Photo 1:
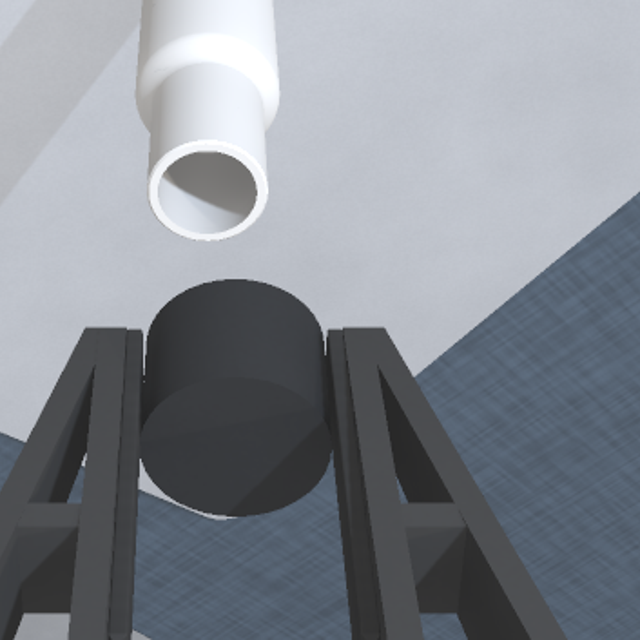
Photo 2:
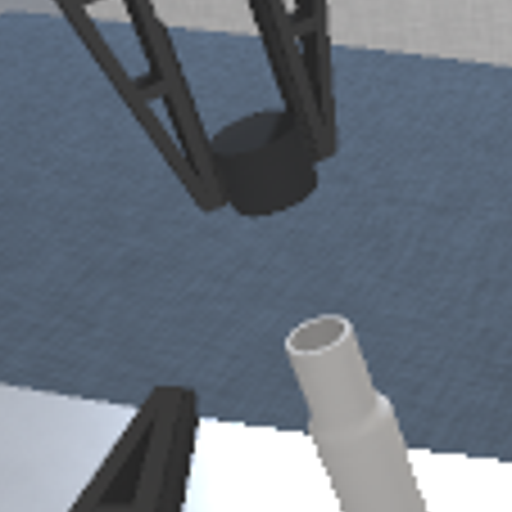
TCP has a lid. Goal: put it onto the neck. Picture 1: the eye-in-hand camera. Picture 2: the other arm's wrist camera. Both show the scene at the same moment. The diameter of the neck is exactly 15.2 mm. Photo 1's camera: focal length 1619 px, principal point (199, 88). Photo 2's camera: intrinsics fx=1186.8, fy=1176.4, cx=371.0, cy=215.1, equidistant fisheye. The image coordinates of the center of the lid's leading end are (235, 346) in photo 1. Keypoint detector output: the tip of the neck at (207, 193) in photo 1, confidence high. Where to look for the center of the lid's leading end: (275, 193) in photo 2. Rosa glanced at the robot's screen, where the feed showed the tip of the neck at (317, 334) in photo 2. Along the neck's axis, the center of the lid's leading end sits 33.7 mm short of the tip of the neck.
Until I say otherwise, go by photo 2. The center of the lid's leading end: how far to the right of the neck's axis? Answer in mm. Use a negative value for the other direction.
2.2

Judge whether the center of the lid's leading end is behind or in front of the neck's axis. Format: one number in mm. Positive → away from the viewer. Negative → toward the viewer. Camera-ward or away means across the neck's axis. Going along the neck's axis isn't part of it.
3.5

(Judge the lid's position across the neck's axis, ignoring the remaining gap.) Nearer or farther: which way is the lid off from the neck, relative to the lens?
Farther

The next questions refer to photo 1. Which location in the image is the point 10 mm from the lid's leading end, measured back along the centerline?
(235, 413)

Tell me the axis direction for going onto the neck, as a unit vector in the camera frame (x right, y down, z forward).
[0.00, -0.50, 0.87]

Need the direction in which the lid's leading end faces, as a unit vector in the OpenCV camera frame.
[0.02, -0.54, 0.84]

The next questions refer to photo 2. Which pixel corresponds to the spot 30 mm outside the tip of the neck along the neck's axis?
(273, 218)

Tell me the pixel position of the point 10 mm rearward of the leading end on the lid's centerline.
(260, 152)

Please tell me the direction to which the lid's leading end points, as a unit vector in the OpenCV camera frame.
[0.28, 0.84, 0.46]

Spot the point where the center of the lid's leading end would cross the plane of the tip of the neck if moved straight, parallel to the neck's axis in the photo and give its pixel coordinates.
(324, 324)

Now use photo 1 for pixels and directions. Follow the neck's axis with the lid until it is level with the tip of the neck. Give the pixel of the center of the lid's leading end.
(231, 173)
